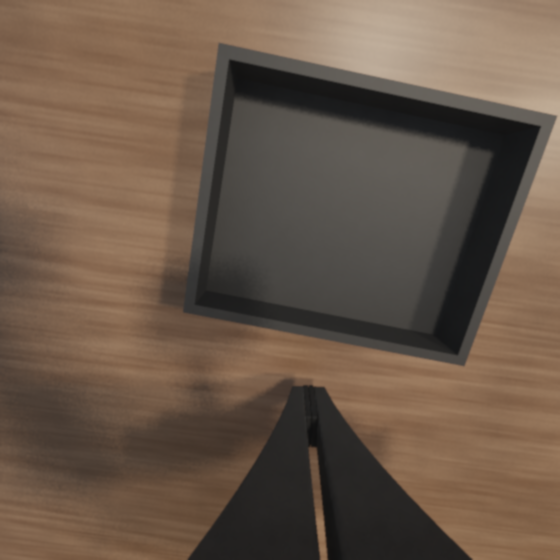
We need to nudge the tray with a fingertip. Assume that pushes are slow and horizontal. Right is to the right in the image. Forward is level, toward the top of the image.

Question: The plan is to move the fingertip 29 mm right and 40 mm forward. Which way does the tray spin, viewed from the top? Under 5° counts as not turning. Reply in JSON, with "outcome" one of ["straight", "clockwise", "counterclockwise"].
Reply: {"outcome": "counterclockwise"}
